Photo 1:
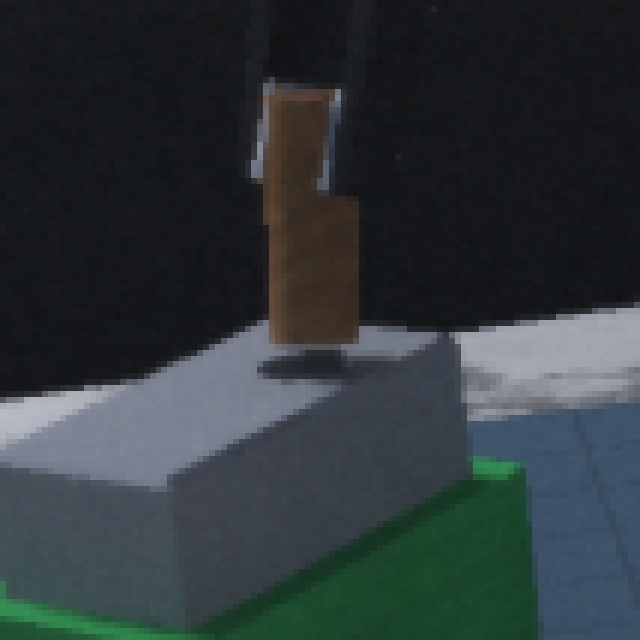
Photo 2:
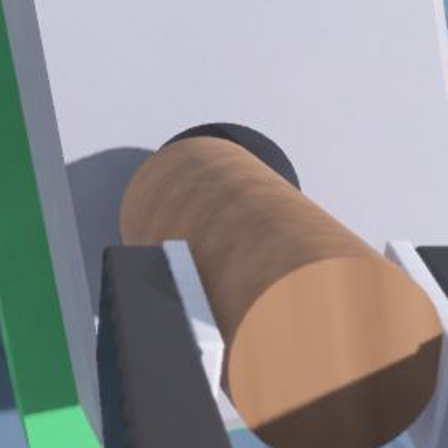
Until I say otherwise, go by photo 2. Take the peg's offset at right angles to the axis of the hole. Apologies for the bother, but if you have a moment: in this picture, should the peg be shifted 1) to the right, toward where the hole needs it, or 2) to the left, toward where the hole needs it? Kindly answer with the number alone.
1
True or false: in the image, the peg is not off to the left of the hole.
False
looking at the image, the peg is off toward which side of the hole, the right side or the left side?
the left side
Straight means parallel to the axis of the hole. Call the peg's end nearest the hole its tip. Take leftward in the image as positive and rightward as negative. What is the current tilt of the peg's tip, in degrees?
3°
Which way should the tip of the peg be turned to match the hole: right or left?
Right
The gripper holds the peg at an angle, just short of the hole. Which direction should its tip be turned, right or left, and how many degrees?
Right, 3 degrees
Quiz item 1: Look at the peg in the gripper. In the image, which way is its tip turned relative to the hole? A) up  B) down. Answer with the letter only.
A
